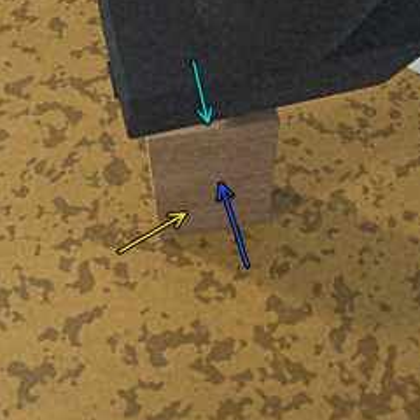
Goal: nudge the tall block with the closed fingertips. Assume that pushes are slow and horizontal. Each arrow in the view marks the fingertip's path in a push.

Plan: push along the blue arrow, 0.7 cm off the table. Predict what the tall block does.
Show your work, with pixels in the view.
The push goes from (247, 266) to (221, 184).
In the view, it goes mostly up.
The center of mass is at (208, 161). Projected to the push's height, it's at (209, 201).
The push's line passes right of the center of mass.
Pushing up, right of the center of mass, turns it counterclockwise.
Answer: It slides, and turns counterclockwise by about 30° (seen from above).
